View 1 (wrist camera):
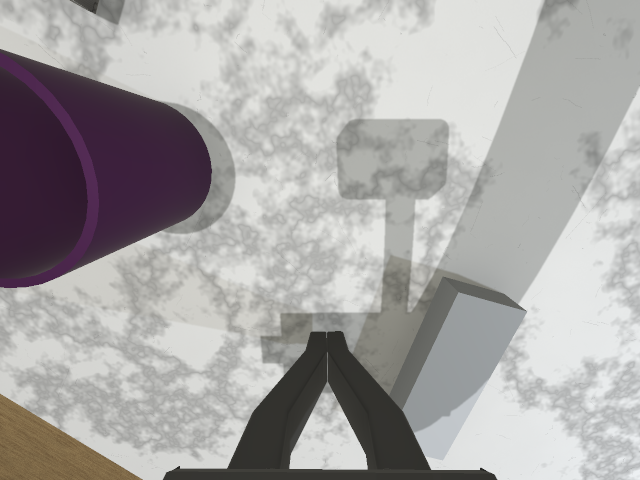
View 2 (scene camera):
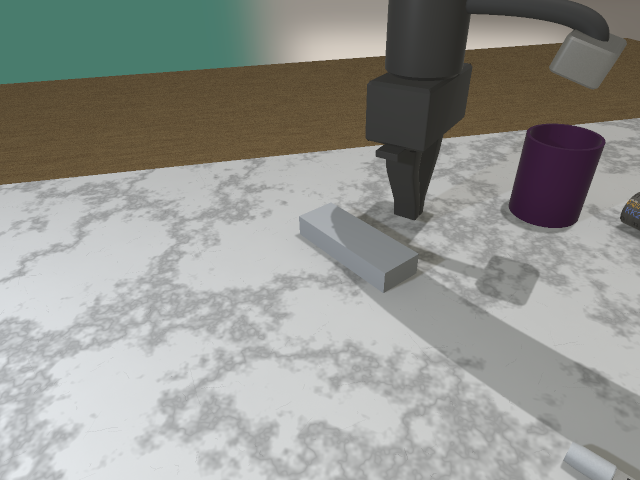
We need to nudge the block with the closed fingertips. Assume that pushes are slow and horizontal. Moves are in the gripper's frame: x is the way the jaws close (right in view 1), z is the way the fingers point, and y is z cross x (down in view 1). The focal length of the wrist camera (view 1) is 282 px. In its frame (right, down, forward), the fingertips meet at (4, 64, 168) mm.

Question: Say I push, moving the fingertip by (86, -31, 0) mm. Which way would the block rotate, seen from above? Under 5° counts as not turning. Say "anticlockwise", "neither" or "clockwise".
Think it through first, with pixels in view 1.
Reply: The push goes from (327, 347) to (480, 299).
In view 1, it goes mostly right.
The center of mass is at (442, 372).
The push's line passes above the center of mass.
Pushing right, above the center of mass, turns it clockwise.
Answer: clockwise

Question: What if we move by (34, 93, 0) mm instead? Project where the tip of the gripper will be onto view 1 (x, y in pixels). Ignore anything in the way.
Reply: (378, 463)
